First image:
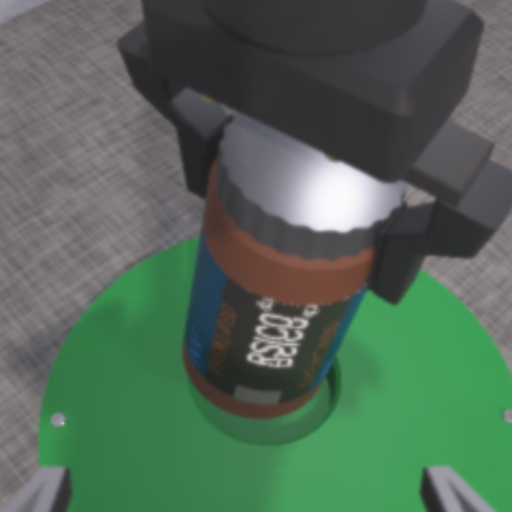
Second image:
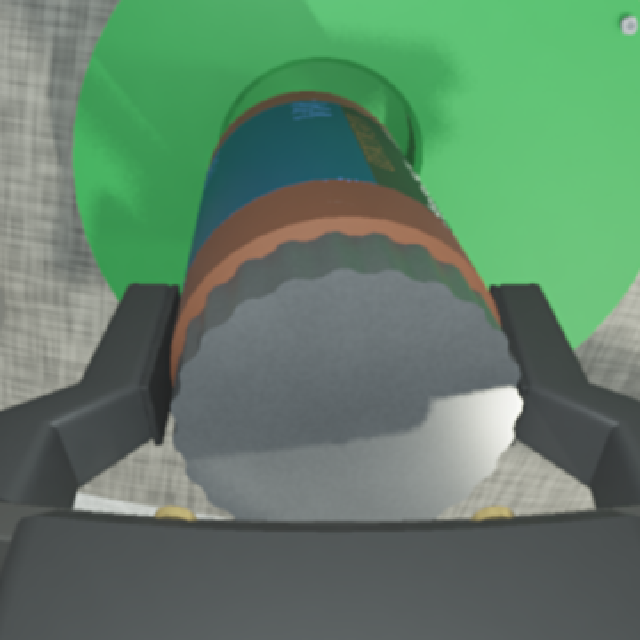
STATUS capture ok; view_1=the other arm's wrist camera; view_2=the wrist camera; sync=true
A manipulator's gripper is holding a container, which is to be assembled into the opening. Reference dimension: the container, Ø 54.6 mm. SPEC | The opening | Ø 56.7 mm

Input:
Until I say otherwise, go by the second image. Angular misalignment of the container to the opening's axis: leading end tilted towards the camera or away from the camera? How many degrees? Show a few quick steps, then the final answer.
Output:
If it were straight, the container would be seen about 24° from end-on
It's seen about 20° from end-on
Its rear end leans 24 - 20 = 4° towards the camera, so its leading end points away from the camera
=> away, 4 degrees
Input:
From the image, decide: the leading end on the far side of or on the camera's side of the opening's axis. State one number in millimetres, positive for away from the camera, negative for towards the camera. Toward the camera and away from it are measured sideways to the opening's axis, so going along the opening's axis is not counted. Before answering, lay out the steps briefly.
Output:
The second image: leading end at (305, 185), opening at (320, 157)
The first image: leading end at (254, 356), opening at (265, 374)
Let g be the gap along the axis, d the offset away from the second image's camera, and s the offset to the right in the second image
s ≈ -4.6 mm
In the second image it looks 7.4 mm out along the axis: 0.37 g + 0.93 d + 0.03 s = 7.4
In the first image it looks 5.9 mm out along the axis: 0.48 g - 0.8 d - 0.36 s = 5.9
Solving: g = 13.4 mm, d = 2.8 mm
=> 2.8
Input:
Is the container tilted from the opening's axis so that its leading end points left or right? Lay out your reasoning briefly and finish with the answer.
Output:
Leading end at (305, 185)
50 mm back along its center line: (320, 265)
If it were straight, that would be at (307, 281)
The difference has a component of 13.6 px right
At about 4.72 px/mm, that's 13.6 / 4.72 = 2.9 mm
Its rear end leans asin(2.9 / 50) = 3° that way, so its leading end points left
=> left
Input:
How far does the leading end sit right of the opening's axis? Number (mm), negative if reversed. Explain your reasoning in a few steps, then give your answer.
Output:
Leading end at (305, 185), opening at (320, 157)
Gap along the axis ≈ 13.6 mm
Pushed straight in, it lands at (305, 167)
Its miss has a component of 15.8 px left
Scale that way ≈ 3.41 px/mm
Offset = 15.8 / 3.41 = 4.6 mm
=> -4.6
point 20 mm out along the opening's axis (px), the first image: (269, 348)
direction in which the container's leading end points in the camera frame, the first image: [-0.12, 0.60, 0.79]
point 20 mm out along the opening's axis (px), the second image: (322, 185)
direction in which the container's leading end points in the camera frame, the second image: [-0.10, -0.42, 0.90]
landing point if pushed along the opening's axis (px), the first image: (251, 373)
